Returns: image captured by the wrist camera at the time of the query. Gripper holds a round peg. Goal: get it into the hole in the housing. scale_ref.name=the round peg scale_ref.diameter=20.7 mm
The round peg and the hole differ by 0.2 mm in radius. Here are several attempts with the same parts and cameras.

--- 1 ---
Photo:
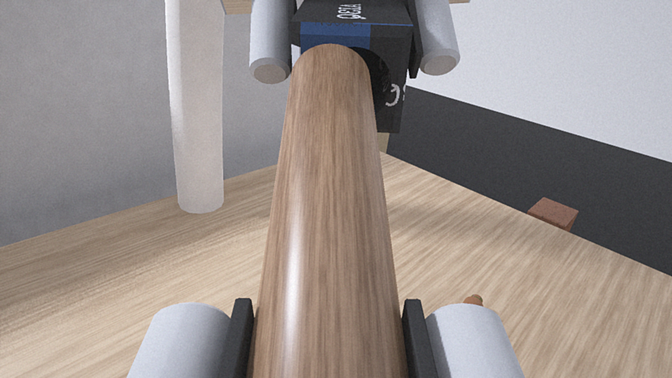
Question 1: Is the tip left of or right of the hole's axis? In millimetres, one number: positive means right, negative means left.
-6.1
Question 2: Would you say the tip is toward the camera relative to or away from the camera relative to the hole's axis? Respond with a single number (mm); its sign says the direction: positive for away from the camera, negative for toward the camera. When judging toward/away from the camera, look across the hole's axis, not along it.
-1.9
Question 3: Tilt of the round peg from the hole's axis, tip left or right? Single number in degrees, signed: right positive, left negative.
-4
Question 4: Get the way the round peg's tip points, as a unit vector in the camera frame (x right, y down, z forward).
[-0.01, -0.71, 0.70]

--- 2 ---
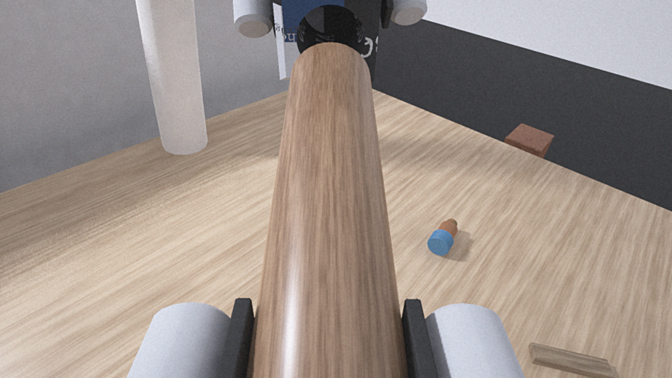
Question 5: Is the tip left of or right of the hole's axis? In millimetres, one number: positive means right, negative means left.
0.0
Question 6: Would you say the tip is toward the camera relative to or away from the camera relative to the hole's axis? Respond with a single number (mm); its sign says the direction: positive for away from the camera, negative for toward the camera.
-0.1
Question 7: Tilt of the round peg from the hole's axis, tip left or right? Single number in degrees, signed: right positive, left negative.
0
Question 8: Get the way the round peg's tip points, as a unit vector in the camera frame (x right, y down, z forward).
[0.00, -0.72, 0.70]

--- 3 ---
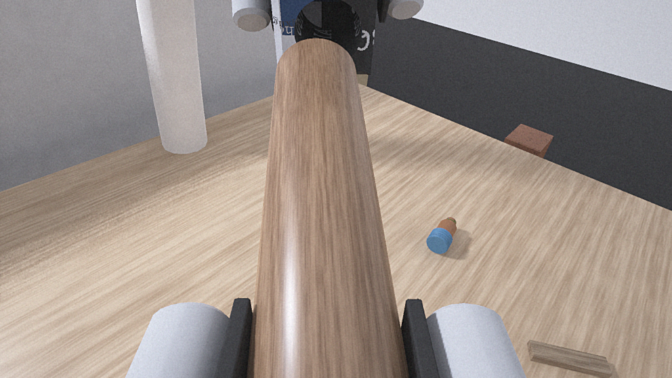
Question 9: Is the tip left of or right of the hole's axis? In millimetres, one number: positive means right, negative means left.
-2.8
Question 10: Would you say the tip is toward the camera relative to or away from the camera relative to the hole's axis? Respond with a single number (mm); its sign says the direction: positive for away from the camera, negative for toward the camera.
-0.1
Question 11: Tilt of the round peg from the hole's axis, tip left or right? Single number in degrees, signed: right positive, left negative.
-3
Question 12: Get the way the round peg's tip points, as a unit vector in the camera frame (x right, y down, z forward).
[-0.06, -0.73, 0.69]

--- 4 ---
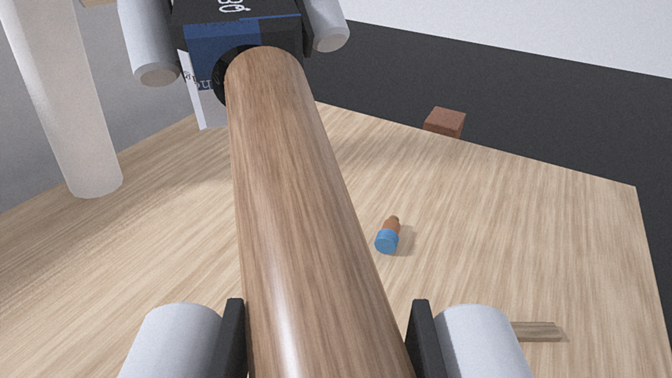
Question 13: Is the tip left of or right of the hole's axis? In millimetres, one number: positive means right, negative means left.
+3.3
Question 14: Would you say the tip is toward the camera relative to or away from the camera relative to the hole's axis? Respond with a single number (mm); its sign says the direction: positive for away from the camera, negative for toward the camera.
-1.6
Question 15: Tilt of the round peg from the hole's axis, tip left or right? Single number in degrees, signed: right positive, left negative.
0
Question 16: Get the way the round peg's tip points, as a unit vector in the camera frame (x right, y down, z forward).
[-0.24, -0.69, 0.68]

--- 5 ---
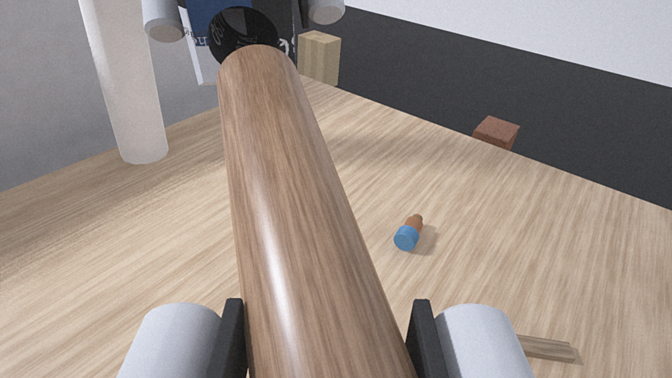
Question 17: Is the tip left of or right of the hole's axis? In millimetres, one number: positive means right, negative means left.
+5.4
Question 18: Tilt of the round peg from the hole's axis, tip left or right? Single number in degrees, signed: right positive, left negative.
-10
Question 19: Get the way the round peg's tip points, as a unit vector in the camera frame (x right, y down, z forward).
[-0.26, -0.70, 0.67]

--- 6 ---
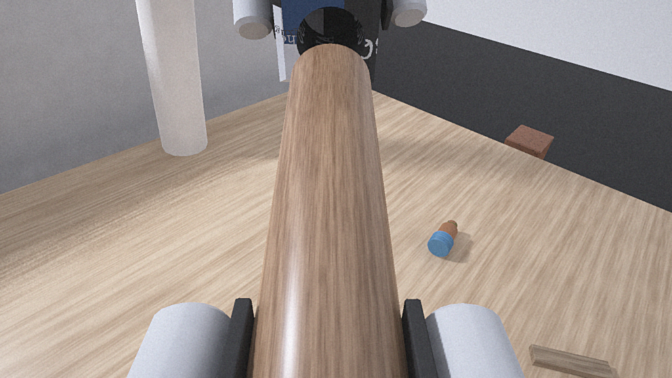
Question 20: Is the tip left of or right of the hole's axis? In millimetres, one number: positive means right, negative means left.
0.0
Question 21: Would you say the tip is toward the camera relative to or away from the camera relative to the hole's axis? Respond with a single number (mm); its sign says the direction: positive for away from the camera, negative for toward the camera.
0.0
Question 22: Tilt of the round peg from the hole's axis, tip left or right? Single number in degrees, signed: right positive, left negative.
0
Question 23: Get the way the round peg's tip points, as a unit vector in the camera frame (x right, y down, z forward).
[-0.01, -0.71, 0.70]

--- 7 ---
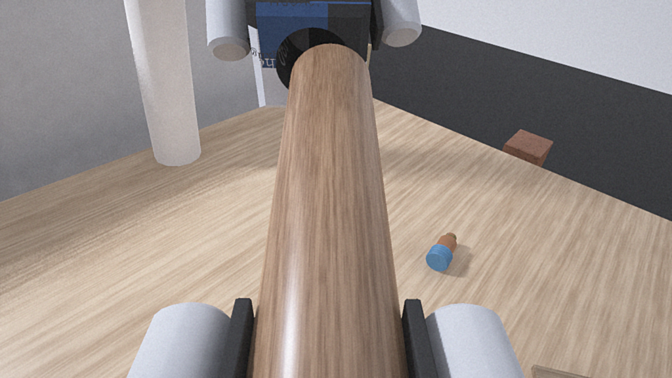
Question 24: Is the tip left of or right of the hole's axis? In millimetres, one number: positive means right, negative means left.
+4.5
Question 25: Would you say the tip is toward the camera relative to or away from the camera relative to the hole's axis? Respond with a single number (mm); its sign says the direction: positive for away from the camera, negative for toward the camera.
+0.7
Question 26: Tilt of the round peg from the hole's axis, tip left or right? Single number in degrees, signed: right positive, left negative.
0
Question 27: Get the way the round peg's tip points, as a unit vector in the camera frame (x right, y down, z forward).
[-0.01, -0.71, 0.70]

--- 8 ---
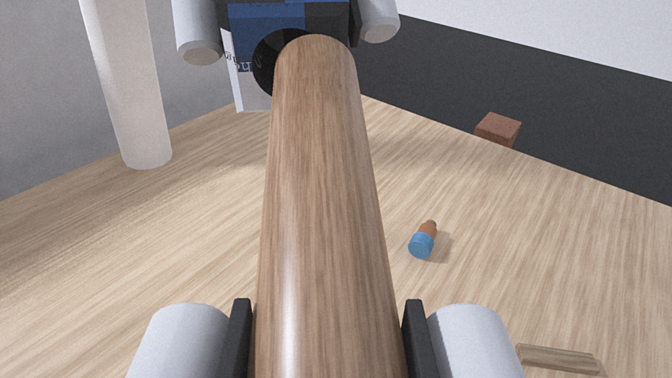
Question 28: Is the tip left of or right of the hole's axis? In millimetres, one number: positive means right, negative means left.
+5.8
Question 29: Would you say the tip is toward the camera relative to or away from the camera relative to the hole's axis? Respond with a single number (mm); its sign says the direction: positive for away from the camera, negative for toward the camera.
+0.1
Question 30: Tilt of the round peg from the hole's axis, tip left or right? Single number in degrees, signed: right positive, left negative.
+2
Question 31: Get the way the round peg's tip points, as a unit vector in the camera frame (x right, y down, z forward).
[-0.06, -0.74, 0.67]
